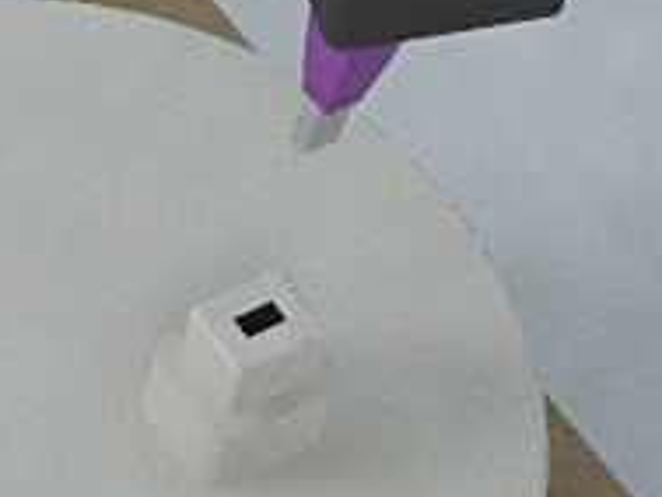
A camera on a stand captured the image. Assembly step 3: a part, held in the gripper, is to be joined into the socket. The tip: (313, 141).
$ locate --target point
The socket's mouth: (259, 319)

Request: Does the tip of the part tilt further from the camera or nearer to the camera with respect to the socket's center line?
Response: nearer

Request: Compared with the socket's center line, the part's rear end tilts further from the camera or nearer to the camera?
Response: further

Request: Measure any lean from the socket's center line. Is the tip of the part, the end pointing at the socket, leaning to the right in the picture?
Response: No

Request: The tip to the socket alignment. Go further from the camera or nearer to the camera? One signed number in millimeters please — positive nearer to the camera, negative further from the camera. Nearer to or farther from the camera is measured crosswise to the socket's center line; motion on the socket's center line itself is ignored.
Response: 1.6
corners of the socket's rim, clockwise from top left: (232, 319), (271, 299), (287, 319), (248, 339)
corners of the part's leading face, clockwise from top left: (288, 140), (323, 126), (337, 142), (302, 156)
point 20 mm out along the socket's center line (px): (301, 170)
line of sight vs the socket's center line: 37°
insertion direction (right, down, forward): [-0.12, 0.68, 0.72]
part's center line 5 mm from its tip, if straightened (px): (324, 100)
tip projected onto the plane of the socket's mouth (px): (267, 305)
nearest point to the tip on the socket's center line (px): (305, 155)
